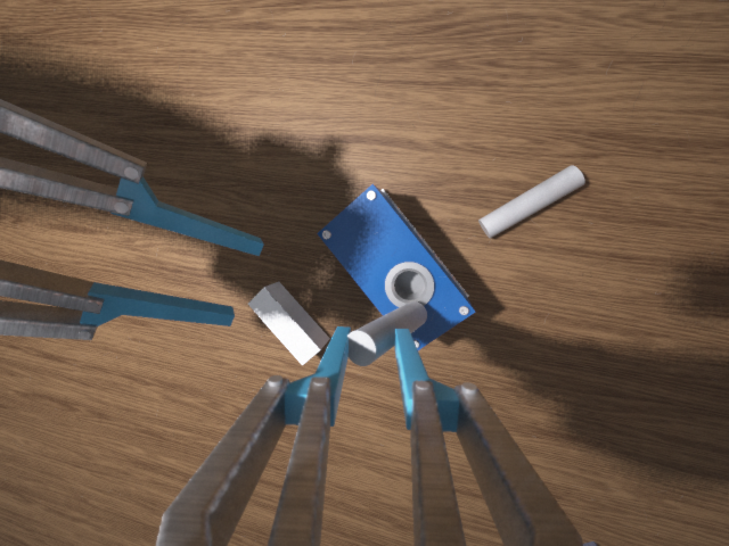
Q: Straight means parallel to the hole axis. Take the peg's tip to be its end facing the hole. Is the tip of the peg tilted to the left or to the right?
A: The tip is tilted to the right.

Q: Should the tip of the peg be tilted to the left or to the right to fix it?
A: The tip should be tilted to the left.

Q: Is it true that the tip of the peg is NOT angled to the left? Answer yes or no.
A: yes

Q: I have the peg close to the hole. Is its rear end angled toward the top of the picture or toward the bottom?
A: Top

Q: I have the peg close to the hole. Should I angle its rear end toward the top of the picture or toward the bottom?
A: Bottom

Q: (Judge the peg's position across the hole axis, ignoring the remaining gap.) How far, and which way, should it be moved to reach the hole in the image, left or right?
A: 5 mm left

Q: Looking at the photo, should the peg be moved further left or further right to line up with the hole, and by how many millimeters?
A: Further left, 5 mm

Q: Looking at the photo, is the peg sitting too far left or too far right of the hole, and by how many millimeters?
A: Too far right, 5 mm

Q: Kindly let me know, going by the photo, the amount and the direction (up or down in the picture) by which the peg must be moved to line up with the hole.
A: Up, 18 mm
